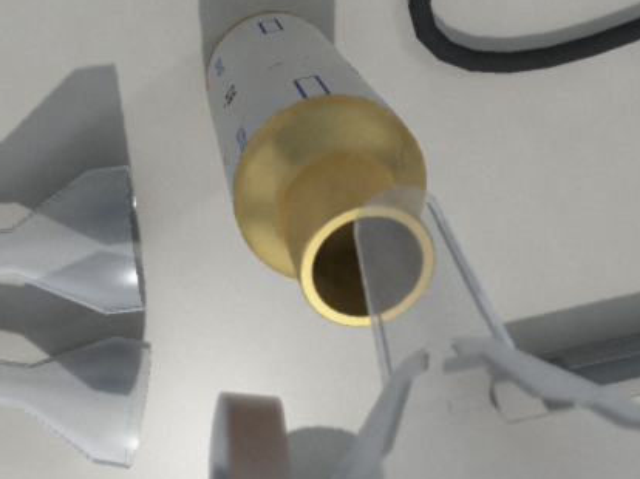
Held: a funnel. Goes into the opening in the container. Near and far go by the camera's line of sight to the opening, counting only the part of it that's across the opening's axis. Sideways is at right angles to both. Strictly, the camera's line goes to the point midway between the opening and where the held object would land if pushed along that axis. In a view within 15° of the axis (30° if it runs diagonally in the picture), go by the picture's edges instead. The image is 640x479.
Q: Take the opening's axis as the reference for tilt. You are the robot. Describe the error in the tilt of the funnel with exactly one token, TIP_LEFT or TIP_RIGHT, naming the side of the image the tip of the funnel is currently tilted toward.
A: TIP_RIGHT
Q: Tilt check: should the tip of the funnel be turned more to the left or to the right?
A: left
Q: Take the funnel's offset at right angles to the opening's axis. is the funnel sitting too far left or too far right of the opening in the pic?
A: too far right
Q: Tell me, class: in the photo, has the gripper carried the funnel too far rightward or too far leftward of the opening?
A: It has carried it too far rightward.
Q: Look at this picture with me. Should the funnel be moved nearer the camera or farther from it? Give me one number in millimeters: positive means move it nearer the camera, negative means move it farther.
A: -10 mm
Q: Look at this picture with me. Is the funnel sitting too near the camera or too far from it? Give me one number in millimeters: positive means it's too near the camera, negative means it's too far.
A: +10 mm
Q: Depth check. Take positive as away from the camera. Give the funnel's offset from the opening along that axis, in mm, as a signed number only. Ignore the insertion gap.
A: -10
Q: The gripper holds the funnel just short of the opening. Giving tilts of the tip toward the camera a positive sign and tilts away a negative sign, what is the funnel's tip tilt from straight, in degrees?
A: +8.1°
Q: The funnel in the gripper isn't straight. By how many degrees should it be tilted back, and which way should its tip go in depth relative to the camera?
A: 8.1°, tip away from the camera
